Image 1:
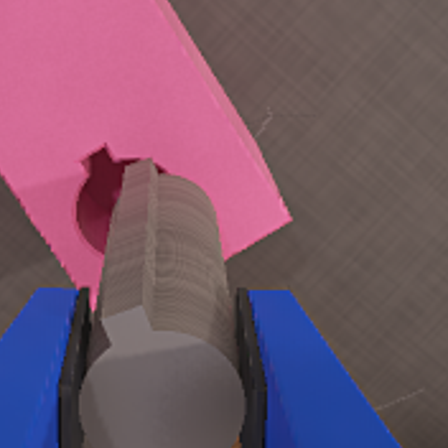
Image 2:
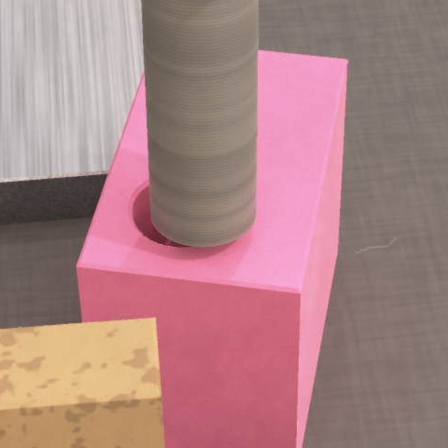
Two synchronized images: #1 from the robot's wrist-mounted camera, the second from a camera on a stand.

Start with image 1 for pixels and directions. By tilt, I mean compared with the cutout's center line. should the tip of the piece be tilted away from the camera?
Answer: no

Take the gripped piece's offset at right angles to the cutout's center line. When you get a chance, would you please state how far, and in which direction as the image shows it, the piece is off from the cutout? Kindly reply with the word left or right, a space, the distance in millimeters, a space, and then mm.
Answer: right 6.1 mm

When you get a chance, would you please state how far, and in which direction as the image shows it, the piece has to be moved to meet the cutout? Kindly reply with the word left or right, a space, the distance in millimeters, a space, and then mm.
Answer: left 6.1 mm

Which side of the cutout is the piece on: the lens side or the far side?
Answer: the far side

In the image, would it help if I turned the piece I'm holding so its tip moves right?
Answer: No

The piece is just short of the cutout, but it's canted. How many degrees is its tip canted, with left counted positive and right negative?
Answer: -2°

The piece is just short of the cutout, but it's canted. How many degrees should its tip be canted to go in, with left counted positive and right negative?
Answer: +2°

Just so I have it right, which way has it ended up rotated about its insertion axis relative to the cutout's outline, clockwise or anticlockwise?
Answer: Clockwise

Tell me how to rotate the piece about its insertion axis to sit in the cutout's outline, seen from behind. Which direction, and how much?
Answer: Counterclockwise, 10 degrees
